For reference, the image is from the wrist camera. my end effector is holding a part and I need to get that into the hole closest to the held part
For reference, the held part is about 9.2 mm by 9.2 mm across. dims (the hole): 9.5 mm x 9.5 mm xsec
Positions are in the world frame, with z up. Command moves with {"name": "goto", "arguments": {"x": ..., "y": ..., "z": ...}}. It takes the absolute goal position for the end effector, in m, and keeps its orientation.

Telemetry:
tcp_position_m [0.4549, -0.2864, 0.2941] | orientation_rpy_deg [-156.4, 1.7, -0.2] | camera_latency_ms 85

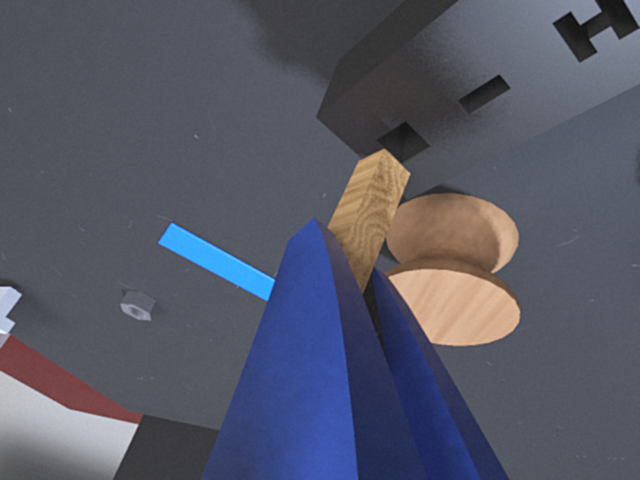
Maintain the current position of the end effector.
{"name": "goto", "arguments": {"x": 0.4549, "y": -0.2864, "z": 0.2941}}
